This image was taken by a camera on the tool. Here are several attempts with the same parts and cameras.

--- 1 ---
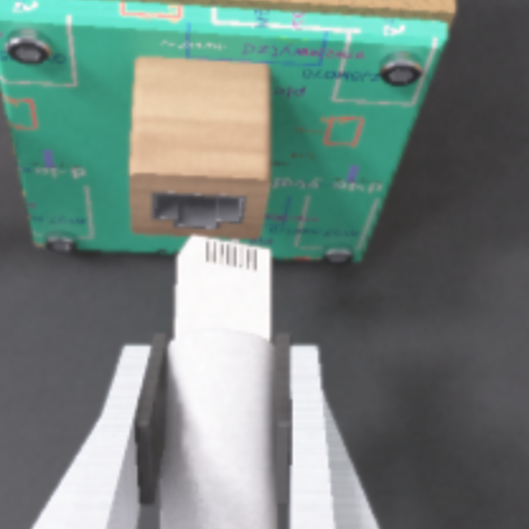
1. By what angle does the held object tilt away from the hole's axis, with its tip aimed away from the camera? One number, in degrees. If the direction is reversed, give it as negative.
3

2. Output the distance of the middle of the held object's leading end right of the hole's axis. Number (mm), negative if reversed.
3.9

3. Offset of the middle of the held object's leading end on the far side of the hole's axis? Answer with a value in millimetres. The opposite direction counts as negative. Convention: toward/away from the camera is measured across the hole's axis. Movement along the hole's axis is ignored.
0.2
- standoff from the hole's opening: 6.9 mm

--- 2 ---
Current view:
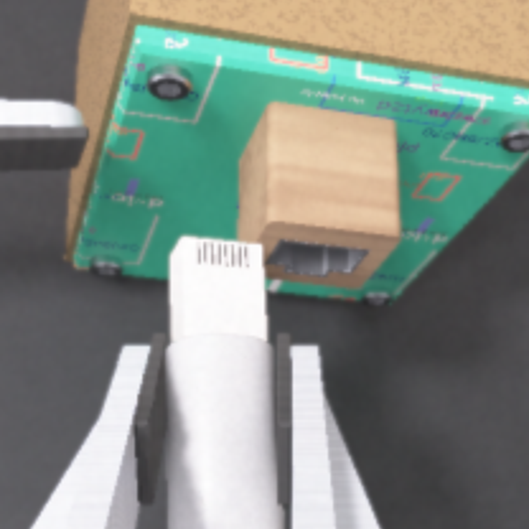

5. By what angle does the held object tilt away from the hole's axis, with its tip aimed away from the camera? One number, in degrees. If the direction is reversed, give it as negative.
-1

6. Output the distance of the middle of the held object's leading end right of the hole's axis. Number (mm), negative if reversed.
-14.6

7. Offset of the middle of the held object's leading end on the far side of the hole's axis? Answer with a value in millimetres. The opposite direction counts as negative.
-3.2
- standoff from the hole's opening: 0.5 mm

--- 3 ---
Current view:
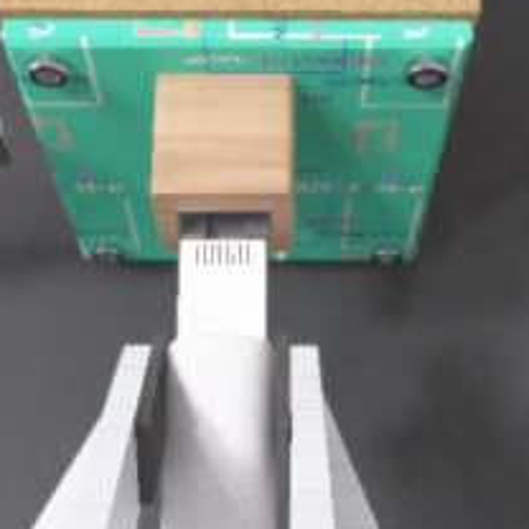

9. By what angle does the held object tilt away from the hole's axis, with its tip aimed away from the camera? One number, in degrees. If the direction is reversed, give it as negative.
0

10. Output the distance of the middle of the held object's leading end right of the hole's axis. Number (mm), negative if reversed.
0.0

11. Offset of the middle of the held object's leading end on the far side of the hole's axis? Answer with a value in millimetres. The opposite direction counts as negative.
0.0
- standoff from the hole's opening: 4.0 mm

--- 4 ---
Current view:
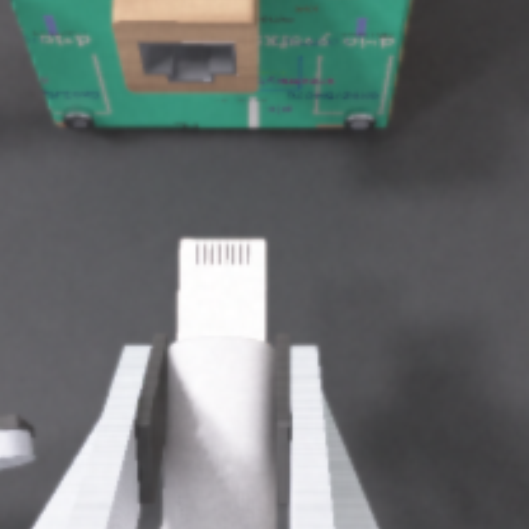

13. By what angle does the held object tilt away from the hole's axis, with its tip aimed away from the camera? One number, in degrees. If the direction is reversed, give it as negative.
0

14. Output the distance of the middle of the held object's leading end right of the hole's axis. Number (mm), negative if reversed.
5.7

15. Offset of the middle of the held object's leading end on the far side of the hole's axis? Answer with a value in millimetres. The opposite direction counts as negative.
7.2
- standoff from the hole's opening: 25.9 mm

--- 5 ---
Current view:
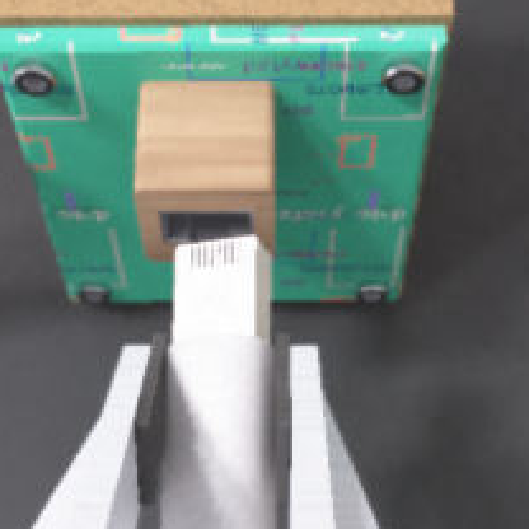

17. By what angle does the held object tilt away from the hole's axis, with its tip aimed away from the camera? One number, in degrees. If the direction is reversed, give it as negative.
-8

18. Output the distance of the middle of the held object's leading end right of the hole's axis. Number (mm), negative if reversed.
2.5

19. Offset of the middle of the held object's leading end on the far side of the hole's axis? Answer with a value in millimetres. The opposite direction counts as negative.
-1.1
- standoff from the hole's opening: 4.4 mm

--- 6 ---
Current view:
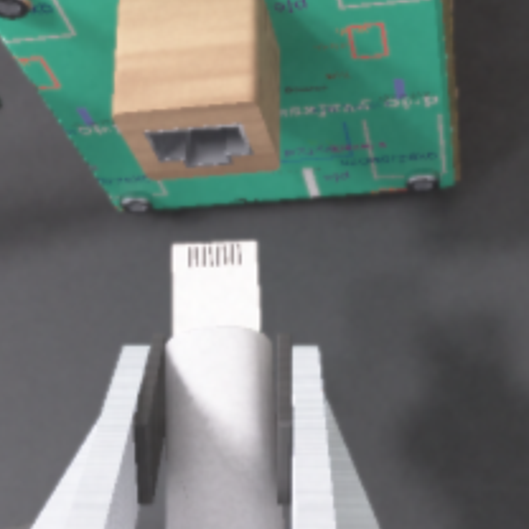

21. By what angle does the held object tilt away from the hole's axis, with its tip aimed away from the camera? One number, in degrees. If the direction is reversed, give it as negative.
8

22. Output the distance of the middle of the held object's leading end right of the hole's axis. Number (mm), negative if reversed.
2.6

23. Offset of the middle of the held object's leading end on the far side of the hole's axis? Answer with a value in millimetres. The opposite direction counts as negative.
12.5
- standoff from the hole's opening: 11.0 mm
